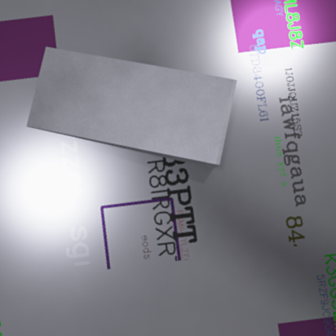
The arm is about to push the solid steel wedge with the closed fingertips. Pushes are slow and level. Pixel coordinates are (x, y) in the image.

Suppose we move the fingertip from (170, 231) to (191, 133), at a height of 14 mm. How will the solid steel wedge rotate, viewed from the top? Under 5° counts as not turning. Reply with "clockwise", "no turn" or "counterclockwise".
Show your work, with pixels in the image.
In the image, it goes mostly up.
The center of mass is at (153, 110).
The push's line passes right of the center of mass.
Pushing up, right of the center of mass, turns it counterclockwise.
Answer: counterclockwise
